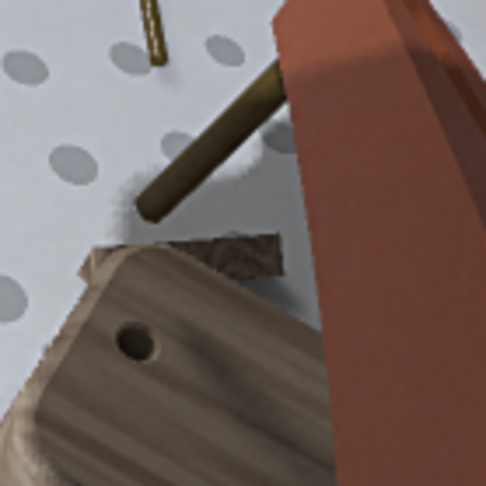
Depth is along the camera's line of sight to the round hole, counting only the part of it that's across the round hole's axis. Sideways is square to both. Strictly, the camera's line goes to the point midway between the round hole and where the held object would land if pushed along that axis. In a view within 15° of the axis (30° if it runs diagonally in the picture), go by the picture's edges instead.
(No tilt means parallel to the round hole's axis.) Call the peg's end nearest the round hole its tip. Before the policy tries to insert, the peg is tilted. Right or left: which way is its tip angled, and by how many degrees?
Left, 12.6 degrees

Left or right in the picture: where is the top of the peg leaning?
Right

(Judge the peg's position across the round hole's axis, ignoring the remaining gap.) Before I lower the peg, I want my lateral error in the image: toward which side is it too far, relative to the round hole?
The left.

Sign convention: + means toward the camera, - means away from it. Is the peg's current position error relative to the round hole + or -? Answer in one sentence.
The error is -.

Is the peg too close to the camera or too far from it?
Too far

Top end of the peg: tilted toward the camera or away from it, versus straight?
Away
